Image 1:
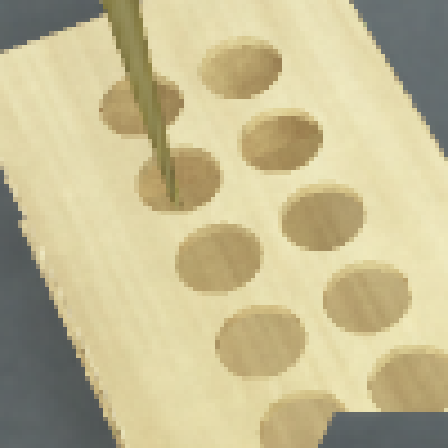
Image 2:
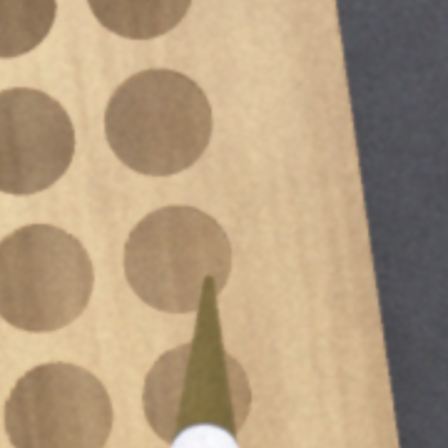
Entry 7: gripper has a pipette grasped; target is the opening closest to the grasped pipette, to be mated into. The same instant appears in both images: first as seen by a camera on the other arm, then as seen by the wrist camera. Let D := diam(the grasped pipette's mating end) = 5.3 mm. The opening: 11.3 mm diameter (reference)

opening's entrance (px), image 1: (219, 258)
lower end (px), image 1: (177, 206)
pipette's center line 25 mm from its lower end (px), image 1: (125, 20)
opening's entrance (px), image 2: (177, 259)
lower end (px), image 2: (208, 280)
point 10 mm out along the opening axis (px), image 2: (175, 245)
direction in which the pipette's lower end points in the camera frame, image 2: [0.01, -0.45, 0.89]
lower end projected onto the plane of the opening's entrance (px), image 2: (208, 290)
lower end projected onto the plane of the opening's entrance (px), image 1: (188, 246)
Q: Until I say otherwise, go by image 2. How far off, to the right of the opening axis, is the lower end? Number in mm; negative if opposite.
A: +3
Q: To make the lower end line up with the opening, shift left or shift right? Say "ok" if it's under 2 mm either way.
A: left
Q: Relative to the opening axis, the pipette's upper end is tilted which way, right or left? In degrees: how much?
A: left, 1°
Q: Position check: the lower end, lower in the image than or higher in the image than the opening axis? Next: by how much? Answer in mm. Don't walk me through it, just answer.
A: lower, 3 mm
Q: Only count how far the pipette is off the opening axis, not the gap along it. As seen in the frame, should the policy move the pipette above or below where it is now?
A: Above
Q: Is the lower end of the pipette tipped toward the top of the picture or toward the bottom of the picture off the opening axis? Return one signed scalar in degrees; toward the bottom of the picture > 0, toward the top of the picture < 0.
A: -29
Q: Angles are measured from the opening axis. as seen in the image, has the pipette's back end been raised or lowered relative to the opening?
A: it's been lowered.
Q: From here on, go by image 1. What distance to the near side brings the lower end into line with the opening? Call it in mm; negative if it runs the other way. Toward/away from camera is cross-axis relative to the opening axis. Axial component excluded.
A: +3
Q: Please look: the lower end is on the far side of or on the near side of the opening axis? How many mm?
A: far side, 3 mm
